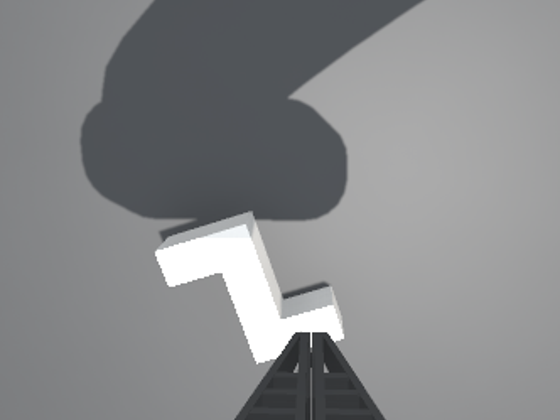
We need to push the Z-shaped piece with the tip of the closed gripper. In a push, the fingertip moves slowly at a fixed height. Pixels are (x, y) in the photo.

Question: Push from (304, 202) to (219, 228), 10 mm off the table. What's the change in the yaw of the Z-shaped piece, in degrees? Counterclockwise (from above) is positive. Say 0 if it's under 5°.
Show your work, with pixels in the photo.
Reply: In the photo, it goes mostly left.
The center of mass is at (254, 286).
The push's line passes above the center of mass.
Pushing left, above the center of mass, turns it counterclockwise.
Answer: 26
